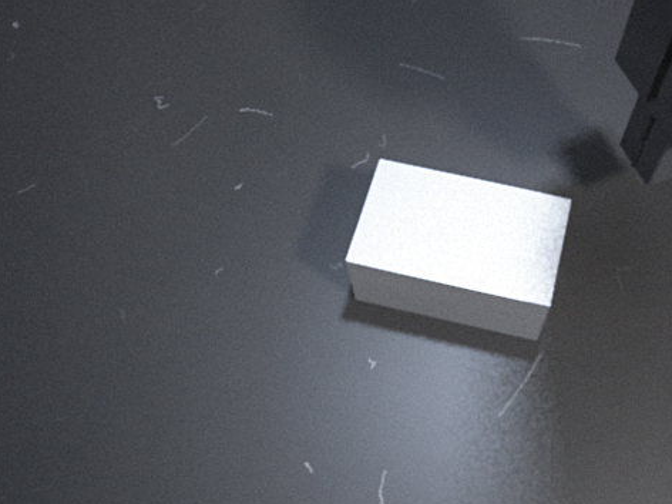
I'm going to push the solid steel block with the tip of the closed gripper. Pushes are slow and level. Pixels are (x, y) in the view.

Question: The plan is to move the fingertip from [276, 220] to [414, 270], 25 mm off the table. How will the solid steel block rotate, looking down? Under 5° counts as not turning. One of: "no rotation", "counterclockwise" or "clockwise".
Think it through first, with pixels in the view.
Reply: In the view, it goes mostly right.
The center of mass is at [459, 251]. Projected to the push's height, it's at [460, 238].
The push's line passes below the center of mass.
Pushing right, below the center of mass, turns it counterclockwise.
Answer: counterclockwise
